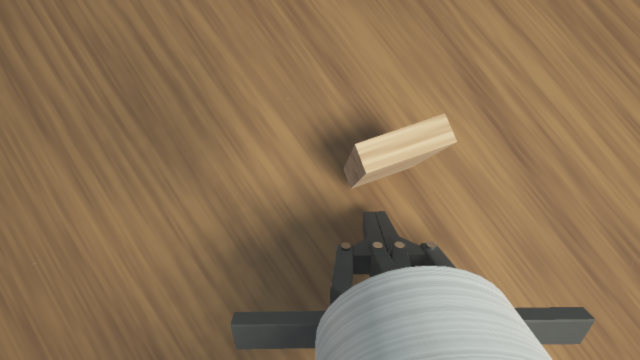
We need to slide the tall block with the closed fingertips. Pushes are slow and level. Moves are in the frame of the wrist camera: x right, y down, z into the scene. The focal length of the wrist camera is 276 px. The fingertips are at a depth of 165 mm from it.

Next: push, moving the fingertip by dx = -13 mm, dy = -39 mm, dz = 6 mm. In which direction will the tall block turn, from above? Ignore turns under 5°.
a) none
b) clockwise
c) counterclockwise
b
